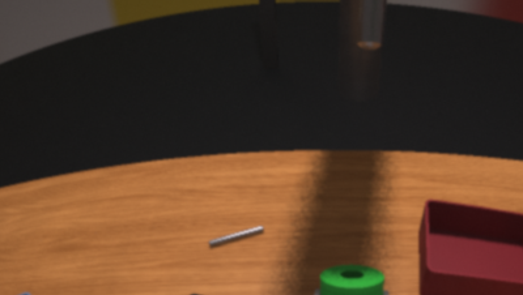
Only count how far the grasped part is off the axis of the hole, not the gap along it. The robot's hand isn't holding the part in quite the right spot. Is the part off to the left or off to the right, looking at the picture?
It's off to the right.
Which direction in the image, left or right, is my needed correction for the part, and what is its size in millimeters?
Left, 3.1 mm
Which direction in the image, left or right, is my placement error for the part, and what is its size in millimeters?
Right, 3.1 mm
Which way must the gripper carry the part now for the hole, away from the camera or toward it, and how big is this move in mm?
Toward the camera, 4.9 mm.
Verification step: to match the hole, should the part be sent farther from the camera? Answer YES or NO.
NO
